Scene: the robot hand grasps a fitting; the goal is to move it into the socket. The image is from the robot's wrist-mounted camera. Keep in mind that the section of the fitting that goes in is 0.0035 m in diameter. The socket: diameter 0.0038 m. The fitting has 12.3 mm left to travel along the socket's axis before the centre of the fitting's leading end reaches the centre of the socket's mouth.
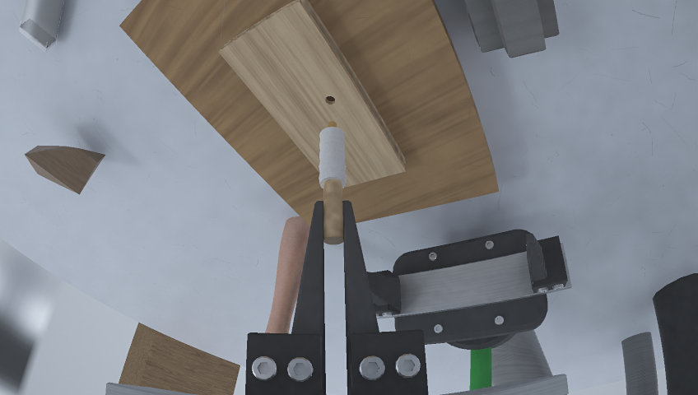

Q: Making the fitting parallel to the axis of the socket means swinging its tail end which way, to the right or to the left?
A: Left

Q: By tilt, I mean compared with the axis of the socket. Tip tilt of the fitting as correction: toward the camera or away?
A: As correction, the tip should be tilted 5° away from the camera.

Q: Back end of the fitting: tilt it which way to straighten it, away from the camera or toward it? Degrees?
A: Toward the camera, 5°

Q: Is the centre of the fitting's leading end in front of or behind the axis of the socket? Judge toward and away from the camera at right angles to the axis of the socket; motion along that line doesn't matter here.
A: Behind

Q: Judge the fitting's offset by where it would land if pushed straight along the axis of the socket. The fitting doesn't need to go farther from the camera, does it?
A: No, it doesn't.
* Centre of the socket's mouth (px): (330, 100)
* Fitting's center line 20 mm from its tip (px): (332, 169)
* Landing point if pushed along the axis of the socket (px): (337, 104)
